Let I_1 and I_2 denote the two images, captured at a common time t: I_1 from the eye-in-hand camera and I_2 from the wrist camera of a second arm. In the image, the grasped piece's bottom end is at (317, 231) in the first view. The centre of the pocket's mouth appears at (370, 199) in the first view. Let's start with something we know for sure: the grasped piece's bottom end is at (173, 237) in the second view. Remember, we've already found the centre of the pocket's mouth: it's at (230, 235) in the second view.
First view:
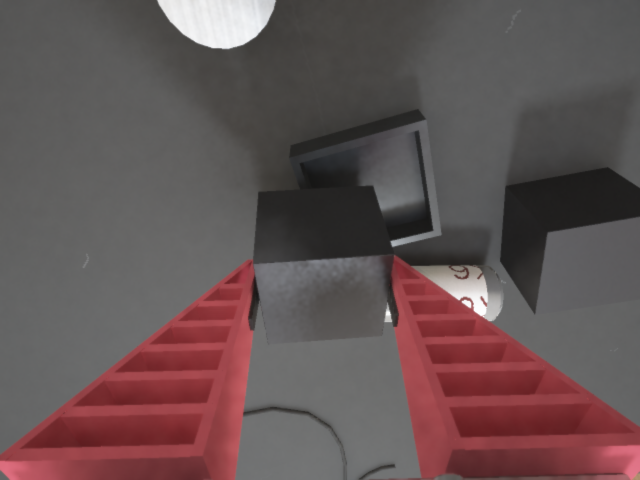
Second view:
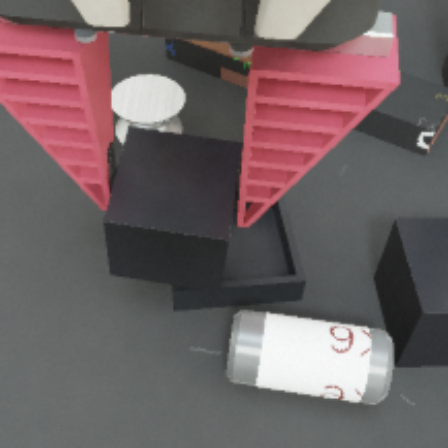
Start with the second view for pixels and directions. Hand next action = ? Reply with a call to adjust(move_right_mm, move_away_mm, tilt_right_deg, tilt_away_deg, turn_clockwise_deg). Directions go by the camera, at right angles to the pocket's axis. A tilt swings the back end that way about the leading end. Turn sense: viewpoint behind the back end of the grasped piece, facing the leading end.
adjust(19.0, 6.6, -2, 8, -15)
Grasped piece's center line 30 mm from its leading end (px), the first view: (324, 301)
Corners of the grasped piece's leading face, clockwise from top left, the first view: (258, 191), (373, 185), (365, 265), (270, 271)
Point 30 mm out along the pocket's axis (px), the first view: (383, 251)
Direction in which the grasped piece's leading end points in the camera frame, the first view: [-0.07, -0.67, 0.74]
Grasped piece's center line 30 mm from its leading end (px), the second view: (176, 182)
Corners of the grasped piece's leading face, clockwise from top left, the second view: (131, 186), (233, 202), (219, 292), (110, 275)
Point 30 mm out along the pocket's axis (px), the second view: (236, 172)
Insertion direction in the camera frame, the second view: [0.00, 0.61, 0.80]
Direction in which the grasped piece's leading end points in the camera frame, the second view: [-0.04, 0.49, 0.87]
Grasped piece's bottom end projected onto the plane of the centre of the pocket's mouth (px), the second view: (174, 248)
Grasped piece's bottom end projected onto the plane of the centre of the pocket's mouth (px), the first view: (317, 222)
